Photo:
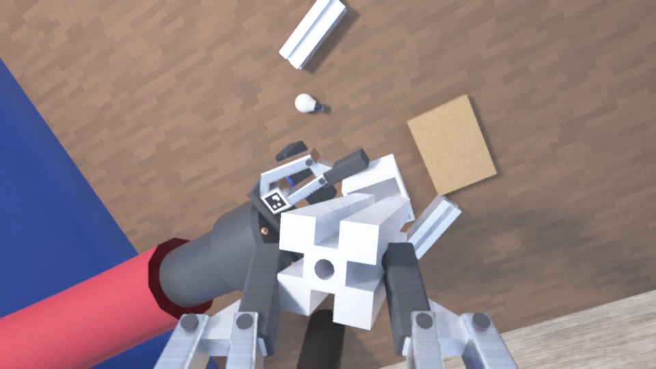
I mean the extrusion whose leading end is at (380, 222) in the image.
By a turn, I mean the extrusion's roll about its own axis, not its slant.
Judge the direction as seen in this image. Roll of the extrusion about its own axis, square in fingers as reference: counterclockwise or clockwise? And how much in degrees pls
clockwise, 5°
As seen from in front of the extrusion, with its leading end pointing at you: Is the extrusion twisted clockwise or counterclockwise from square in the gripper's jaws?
counterclockwise
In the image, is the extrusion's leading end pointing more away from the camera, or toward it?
away
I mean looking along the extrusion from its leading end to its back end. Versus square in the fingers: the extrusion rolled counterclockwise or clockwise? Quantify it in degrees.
counterclockwise, 5°
